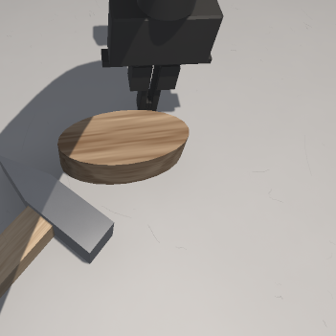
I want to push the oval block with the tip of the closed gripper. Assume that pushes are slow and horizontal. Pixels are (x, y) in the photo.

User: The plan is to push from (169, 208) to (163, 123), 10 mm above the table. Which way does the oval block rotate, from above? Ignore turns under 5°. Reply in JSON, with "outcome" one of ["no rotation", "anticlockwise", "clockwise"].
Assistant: {"outcome": "anticlockwise"}
